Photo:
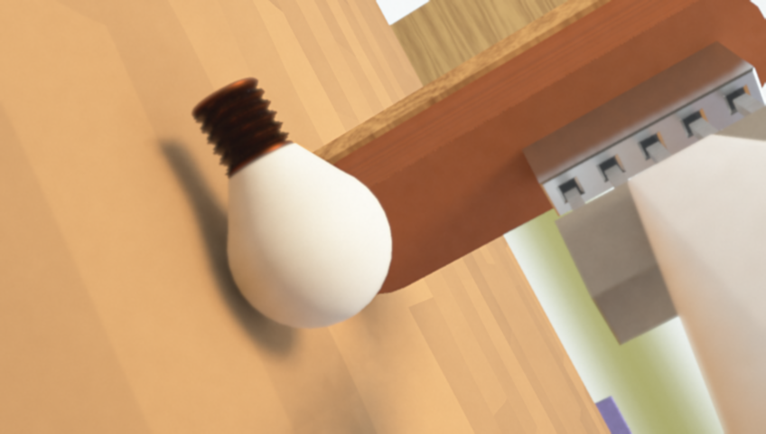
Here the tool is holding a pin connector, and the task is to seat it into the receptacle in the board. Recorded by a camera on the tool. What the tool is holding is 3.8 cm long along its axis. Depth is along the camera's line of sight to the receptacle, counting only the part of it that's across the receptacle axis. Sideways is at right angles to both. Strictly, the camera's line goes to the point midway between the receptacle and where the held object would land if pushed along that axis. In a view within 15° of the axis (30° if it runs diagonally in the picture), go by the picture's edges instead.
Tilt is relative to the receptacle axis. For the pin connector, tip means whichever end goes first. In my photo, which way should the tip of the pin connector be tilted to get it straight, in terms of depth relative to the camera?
Toward the camera
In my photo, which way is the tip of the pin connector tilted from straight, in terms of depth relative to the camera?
Away from the camera
